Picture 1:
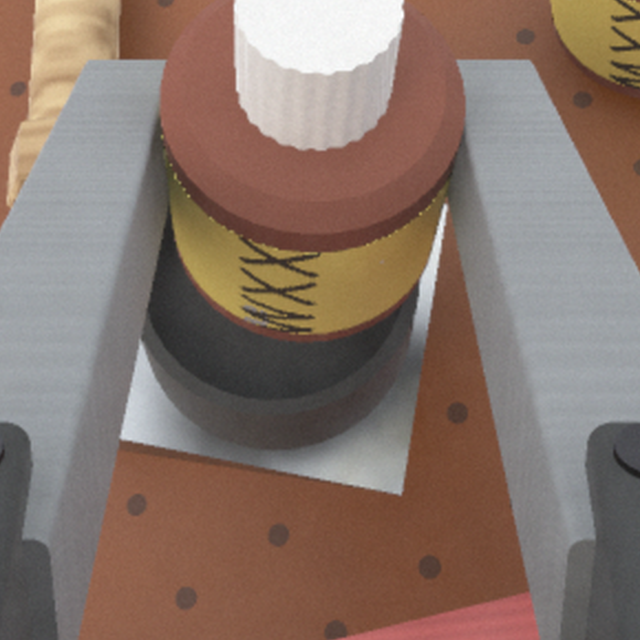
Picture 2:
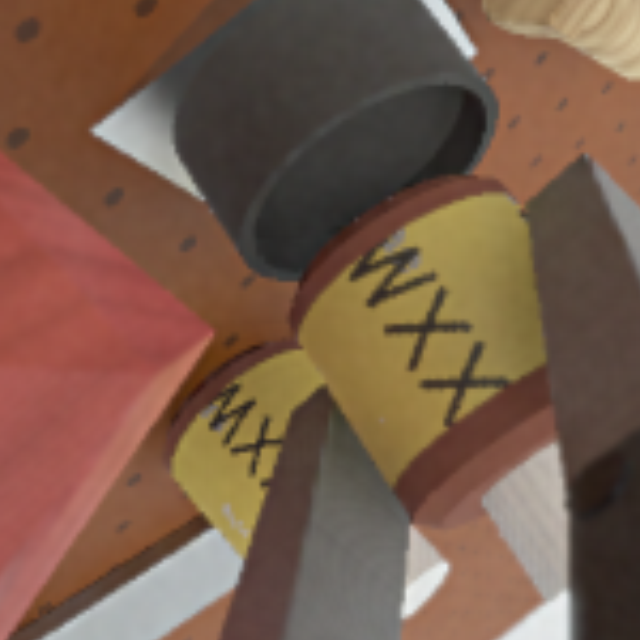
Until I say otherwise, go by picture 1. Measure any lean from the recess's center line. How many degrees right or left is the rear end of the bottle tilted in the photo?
2.2° right.
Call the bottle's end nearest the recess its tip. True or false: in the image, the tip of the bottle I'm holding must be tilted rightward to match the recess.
True
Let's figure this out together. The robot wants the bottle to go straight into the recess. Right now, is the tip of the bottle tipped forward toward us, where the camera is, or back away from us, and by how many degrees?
Forward toward us, 2.9 degrees.
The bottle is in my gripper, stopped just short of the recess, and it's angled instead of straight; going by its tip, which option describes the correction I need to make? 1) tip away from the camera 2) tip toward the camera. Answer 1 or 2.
1
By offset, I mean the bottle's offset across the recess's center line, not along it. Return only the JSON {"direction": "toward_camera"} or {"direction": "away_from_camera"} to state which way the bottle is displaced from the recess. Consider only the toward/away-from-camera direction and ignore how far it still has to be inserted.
{"direction": "away_from_camera"}
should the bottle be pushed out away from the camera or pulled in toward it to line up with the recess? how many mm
pulled in toward the camera, 2 mm
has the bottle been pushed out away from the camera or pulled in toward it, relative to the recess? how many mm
pushed out away from the camera, 2 mm
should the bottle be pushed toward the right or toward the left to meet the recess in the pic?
toward the left
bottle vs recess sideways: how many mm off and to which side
3 mm, right
